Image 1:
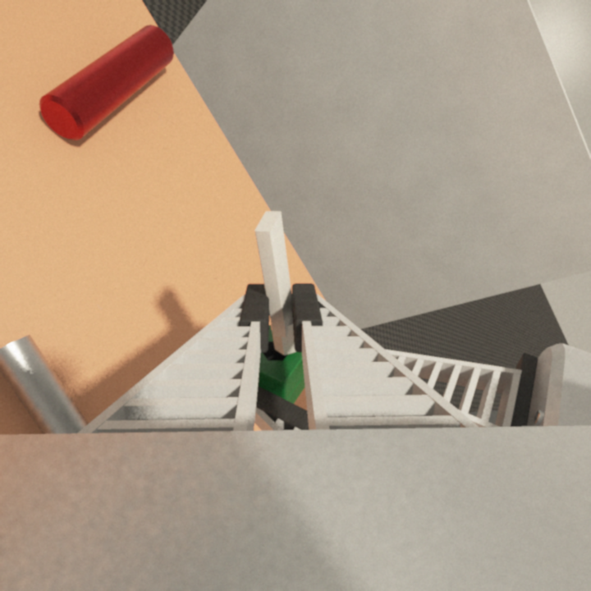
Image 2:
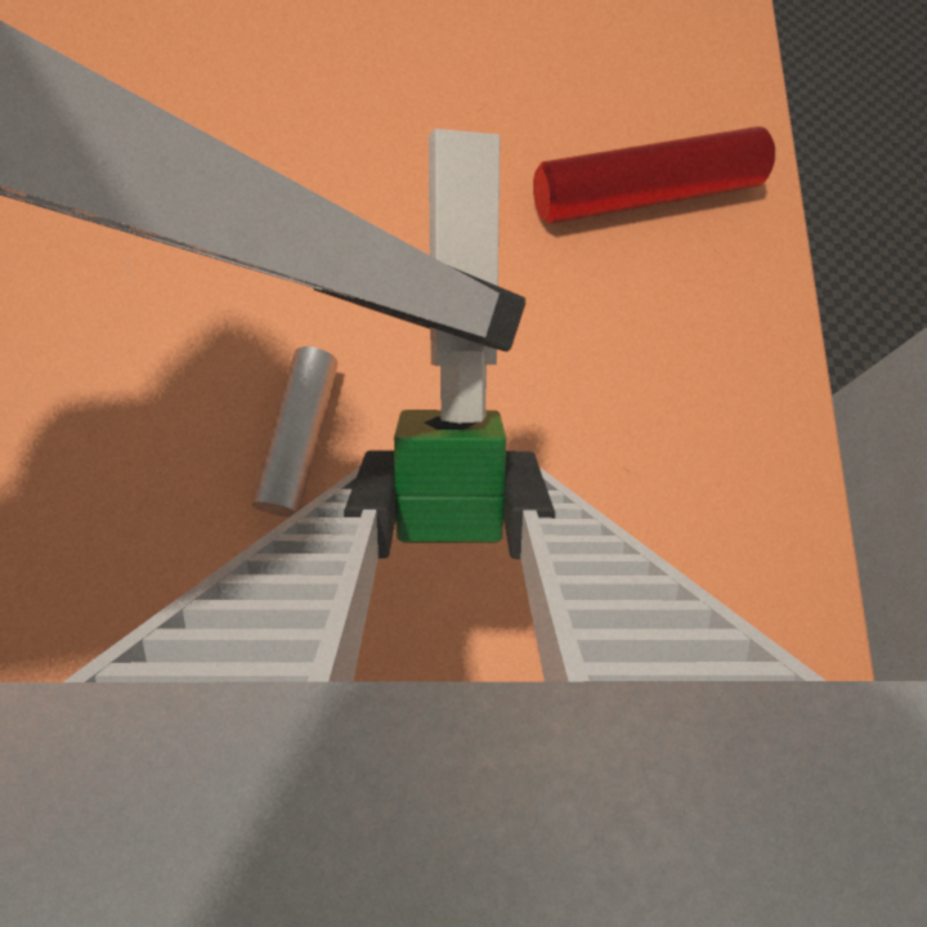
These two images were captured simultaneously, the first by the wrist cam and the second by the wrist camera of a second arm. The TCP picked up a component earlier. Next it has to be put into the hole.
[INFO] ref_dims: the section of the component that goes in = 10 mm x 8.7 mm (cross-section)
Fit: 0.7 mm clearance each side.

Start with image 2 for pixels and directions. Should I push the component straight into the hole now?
Not yet. Swing the component's tail end 7 deg nearer to the camera, pivoting on its leading end. Twist it 17 deg clockwise, as seen from its tail end. Shift the component 2.8 mm to the left and 3.5 mm further from the camera. Then push it straight in.
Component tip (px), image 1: (287, 346)
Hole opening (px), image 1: (275, 350)
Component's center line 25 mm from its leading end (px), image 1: (279, 296)
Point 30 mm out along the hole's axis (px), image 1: (275, 293)
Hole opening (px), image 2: (450, 422)
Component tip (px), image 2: (463, 419)
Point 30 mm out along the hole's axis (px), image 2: (451, 278)
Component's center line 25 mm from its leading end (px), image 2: (463, 296)
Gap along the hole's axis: 1.9 mm
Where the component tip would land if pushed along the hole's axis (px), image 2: (463, 427)
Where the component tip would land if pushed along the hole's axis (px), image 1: (287, 349)

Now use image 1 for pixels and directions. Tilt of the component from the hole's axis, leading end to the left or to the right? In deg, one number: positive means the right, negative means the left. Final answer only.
+7

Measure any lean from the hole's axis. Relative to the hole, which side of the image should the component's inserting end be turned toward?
Left
